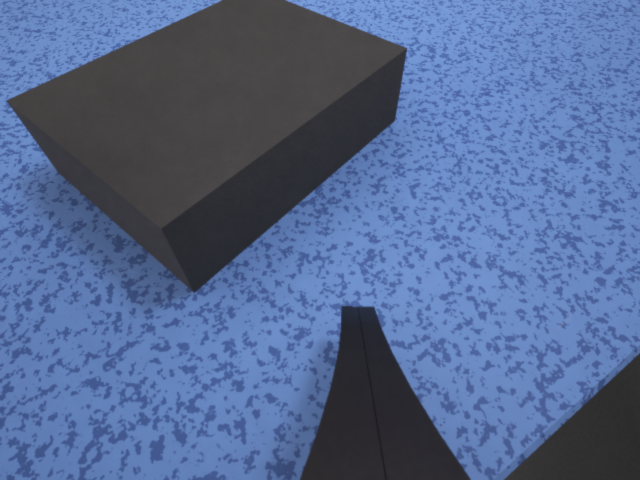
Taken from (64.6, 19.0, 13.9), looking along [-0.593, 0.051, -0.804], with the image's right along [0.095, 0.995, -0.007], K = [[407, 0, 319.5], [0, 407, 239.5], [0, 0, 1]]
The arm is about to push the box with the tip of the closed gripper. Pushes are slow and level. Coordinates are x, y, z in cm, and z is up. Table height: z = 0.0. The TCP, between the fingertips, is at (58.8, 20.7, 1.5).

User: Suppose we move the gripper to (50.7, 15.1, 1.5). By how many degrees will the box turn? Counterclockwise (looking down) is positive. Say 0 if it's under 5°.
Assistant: -18

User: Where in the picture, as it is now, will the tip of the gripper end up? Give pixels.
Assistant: (202, 163)

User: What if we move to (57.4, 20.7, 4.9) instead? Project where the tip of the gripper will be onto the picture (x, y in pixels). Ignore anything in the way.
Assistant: (357, 222)

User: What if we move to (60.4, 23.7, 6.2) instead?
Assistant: (515, 276)

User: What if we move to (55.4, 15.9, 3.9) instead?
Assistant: (200, 203)

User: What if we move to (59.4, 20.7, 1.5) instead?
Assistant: (359, 334)
